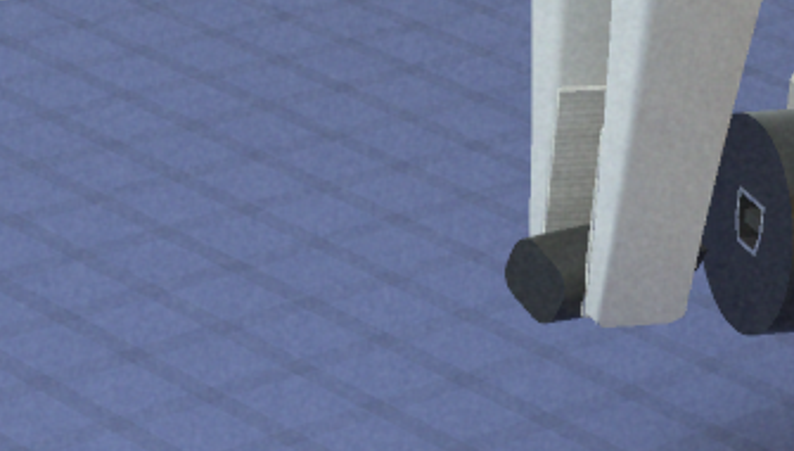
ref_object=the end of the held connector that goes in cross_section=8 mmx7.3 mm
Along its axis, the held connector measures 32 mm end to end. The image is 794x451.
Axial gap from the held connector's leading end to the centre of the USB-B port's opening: 10.7 mm

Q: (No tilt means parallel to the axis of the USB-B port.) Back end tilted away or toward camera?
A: toward

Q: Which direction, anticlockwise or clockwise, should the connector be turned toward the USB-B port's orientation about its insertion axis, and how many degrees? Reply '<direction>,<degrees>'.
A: anticlockwise,21

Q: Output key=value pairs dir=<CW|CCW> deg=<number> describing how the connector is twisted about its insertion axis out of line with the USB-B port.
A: dir=CW deg=21
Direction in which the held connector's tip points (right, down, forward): [0.79, -0.19, 0.58]
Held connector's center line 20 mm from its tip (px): [593, 268]
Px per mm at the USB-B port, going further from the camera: 2.7
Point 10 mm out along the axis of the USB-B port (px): [691, 226]
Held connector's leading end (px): [685, 249]

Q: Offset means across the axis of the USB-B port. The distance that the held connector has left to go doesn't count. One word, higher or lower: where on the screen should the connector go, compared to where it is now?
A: higher
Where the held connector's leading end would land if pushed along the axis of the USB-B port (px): [746, 245]

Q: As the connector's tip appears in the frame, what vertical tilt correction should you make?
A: Tip tilted down

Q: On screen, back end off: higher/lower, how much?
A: Lower, 5°
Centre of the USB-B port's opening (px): [749, 222]
